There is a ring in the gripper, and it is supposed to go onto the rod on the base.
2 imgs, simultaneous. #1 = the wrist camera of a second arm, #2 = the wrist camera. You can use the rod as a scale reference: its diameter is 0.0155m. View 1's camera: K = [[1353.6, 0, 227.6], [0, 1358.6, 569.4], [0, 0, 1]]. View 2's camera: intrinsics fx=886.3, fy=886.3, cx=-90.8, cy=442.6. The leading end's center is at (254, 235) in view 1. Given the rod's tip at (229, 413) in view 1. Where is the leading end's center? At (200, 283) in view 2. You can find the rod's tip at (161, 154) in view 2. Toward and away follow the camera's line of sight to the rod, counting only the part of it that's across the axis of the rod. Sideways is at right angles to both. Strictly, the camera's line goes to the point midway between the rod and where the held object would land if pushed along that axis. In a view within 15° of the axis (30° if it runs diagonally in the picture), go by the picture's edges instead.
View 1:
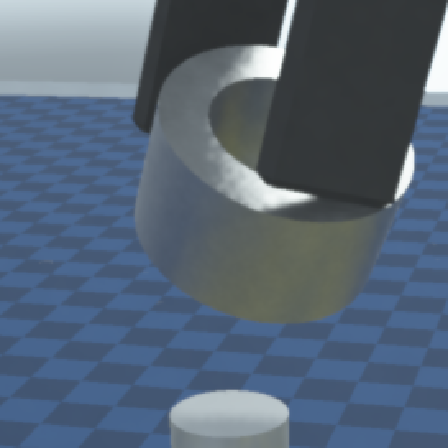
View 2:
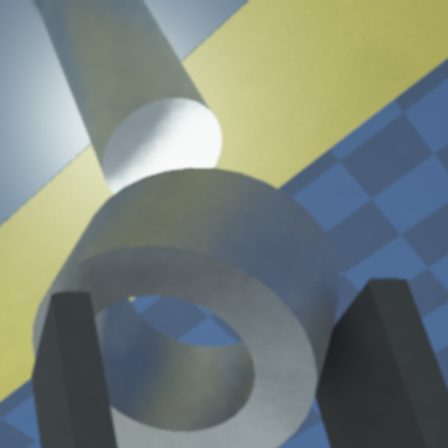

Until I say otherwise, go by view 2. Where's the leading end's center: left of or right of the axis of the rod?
Left
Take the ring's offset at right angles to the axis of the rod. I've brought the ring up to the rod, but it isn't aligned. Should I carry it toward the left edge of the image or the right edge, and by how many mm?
The right edge, 2 mm
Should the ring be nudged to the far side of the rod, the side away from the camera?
No
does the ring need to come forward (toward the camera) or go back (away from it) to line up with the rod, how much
forward, 3 mm
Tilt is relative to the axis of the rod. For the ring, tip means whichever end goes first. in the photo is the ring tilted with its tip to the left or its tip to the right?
right
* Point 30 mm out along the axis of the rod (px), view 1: (223, 178)
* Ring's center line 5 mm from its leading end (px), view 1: (264, 204)
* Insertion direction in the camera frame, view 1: [0.02, 0.87, 0.49]
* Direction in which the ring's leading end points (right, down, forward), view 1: [-0.23, 0.55, 0.80]
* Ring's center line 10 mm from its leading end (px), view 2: (178, 334)
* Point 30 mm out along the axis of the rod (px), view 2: (230, 294)
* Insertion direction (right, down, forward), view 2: [-0.05, -0.73, 0.68]
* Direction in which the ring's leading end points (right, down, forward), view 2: [0.44, -0.67, 0.59]
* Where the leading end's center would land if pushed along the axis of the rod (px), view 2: (154, 182)
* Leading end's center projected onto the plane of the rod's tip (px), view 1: (256, 407)
